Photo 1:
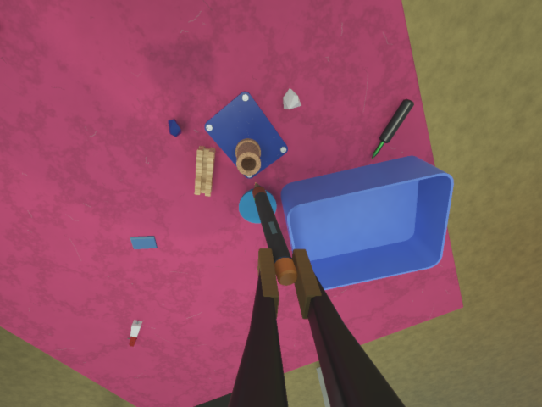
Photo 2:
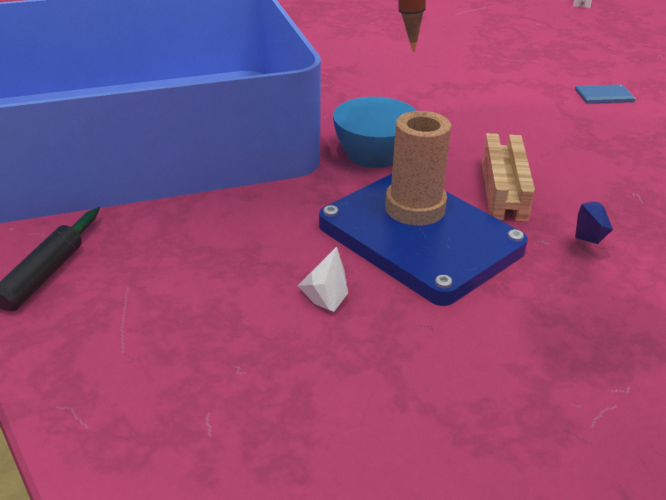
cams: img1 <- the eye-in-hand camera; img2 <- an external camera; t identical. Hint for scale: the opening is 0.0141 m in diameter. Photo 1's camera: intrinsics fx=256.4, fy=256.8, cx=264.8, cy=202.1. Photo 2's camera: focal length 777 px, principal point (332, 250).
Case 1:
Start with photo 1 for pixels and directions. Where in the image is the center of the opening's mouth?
(248, 164)

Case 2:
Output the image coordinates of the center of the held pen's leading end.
(255, 182)

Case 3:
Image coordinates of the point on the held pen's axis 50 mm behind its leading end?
(266, 214)

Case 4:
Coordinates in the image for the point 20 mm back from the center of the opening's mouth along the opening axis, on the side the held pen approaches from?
(248, 172)

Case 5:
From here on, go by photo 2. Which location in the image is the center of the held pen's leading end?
(413, 51)

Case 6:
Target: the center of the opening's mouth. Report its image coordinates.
(423, 122)

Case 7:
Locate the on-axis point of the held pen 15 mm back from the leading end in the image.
(412, 14)

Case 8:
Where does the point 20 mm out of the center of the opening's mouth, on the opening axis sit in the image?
(428, 78)

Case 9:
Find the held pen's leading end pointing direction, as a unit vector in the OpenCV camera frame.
[0.10, 0.81, 0.57]

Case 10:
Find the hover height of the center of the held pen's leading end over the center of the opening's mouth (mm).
29 mm

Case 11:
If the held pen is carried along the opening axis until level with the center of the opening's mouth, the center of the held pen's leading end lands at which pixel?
(408, 116)

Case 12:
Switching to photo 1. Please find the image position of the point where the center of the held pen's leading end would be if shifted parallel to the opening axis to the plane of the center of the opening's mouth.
(254, 170)

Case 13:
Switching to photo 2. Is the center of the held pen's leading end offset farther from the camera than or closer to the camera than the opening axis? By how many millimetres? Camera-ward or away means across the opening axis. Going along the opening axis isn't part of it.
Farther, 5 mm

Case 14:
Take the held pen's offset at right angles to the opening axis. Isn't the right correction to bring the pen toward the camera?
Yes

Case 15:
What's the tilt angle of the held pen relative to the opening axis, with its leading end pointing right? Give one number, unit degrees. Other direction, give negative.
7

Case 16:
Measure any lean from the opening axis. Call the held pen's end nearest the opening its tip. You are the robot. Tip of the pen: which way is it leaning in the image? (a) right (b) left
a

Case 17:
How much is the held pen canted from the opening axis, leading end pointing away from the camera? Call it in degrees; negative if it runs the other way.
-1

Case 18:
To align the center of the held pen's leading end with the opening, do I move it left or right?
Right
